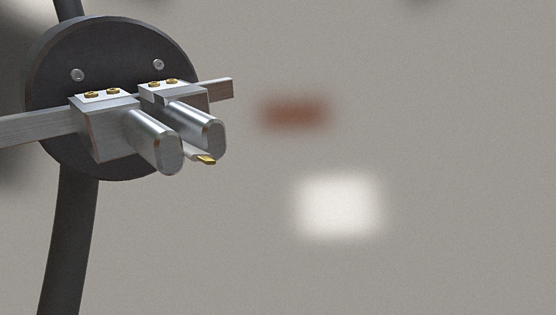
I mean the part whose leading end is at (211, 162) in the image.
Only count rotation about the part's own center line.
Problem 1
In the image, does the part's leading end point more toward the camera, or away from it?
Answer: toward
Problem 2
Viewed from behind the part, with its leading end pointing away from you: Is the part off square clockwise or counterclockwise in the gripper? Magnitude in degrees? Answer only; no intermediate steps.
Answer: counterclockwise, 17°
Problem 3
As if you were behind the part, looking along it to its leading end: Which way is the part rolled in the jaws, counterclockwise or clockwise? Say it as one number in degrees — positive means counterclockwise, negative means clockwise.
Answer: 17
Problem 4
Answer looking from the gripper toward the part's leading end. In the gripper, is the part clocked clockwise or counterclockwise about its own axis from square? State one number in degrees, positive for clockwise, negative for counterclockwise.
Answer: -17
